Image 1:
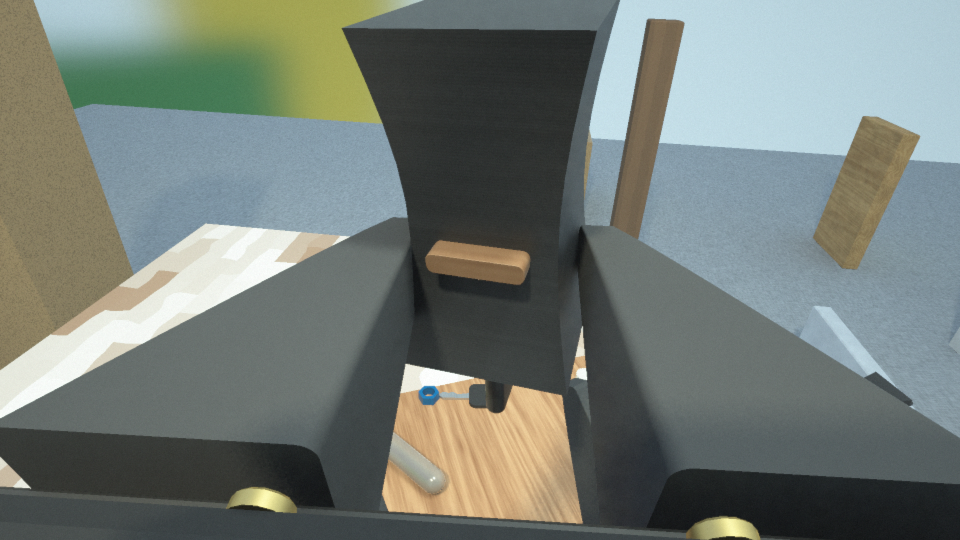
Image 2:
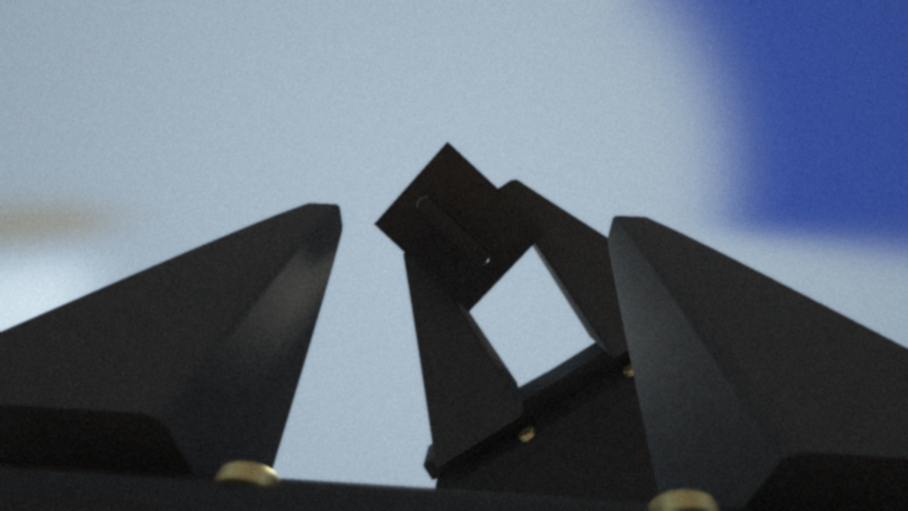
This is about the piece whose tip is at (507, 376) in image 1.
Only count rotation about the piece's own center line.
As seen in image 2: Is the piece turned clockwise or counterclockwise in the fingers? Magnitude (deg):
counterclockwise, 14°

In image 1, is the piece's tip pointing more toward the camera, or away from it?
away

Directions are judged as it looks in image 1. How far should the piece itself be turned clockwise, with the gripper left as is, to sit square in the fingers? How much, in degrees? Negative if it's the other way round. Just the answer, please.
-14

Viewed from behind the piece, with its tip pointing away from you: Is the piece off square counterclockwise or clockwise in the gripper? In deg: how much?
clockwise, 14°

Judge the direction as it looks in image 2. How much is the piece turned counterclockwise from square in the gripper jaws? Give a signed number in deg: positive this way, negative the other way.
14
